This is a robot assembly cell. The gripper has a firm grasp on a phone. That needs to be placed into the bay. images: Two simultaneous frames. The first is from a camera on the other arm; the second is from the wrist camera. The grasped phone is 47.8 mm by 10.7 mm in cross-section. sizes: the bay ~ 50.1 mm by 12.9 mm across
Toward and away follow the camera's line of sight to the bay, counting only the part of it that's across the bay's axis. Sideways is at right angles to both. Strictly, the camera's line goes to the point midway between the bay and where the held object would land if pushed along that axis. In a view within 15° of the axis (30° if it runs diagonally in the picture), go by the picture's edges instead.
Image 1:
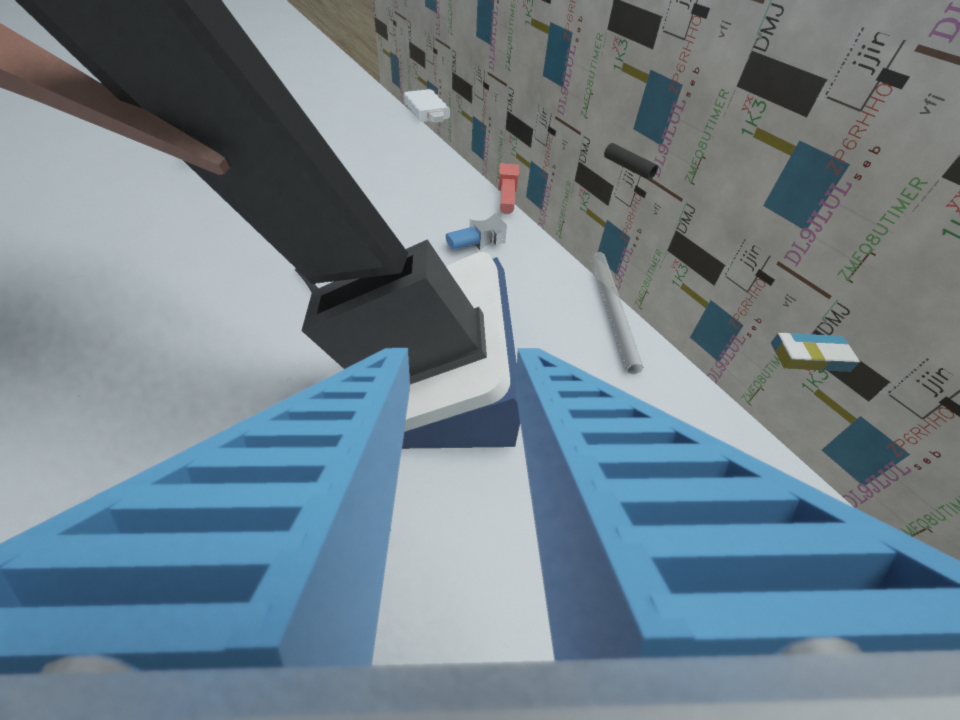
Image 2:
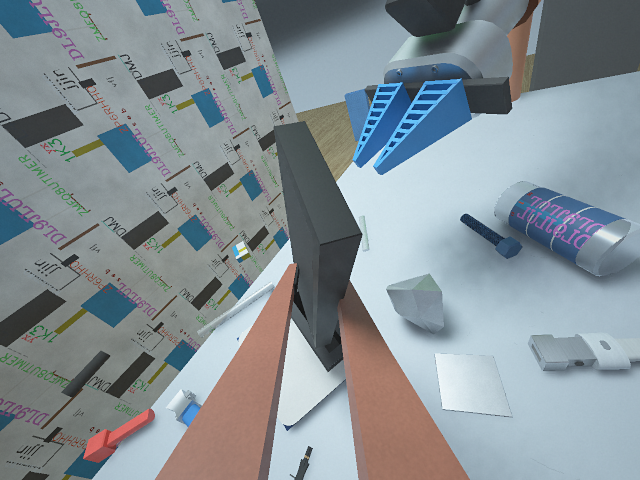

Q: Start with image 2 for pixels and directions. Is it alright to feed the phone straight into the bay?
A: Not yet. Swing the phone's tail end 3° left and 6° toward the bottom of the picture, pivoting on its tip. Twist it 18° counterclockwise, as seen from its tail end. Shift the phone 1.9 mm right and 2.5 mm toward the bottom of the picture. Then slide it straight in.
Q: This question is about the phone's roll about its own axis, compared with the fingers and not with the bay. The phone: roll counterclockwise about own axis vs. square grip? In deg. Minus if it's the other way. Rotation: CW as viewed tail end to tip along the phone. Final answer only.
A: 18
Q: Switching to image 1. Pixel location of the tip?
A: [358, 269]
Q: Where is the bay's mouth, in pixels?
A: [364, 285]
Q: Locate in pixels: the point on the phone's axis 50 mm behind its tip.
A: [275, 175]
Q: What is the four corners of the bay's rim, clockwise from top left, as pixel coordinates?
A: [321, 295], [413, 254], [412, 273], [316, 314]
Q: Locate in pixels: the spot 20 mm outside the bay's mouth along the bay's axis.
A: [335, 251]
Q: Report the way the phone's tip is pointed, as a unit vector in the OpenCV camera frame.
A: [0.39, 0.50, 0.77]
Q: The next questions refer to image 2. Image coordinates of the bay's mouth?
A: [315, 318]
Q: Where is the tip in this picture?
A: [312, 312]
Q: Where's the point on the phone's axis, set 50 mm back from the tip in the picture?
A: [312, 285]
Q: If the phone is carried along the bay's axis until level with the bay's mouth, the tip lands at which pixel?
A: [313, 314]
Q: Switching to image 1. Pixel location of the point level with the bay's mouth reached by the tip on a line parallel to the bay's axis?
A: [370, 282]
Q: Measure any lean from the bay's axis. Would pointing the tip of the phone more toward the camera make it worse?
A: No
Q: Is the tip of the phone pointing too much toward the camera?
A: No
